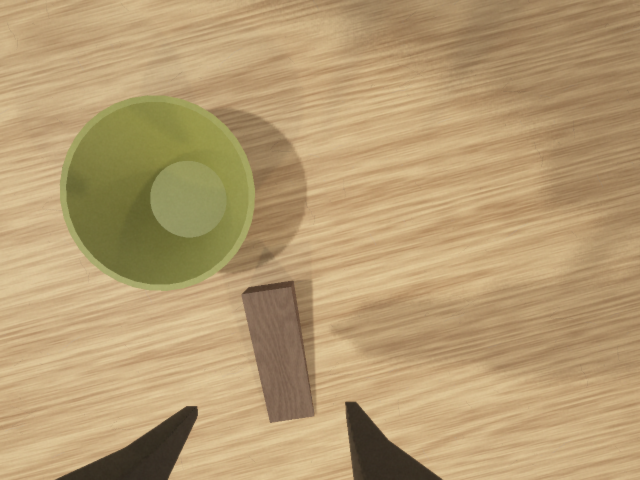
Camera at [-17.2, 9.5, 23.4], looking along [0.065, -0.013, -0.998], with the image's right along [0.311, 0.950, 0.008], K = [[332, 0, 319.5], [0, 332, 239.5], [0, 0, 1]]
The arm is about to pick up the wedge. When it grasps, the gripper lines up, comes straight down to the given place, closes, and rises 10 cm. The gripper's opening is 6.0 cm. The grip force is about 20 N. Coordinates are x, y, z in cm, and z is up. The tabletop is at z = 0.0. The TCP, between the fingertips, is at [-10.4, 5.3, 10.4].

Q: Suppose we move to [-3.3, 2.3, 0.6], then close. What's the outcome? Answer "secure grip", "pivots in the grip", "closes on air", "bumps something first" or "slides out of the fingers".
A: closes on air

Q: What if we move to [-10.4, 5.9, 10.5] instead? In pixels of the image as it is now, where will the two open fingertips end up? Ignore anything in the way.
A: [209, 408] and [358, 403]

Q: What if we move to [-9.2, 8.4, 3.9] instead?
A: [290, 351] and [390, 348]

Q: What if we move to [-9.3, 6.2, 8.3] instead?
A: [239, 401] and [366, 398]
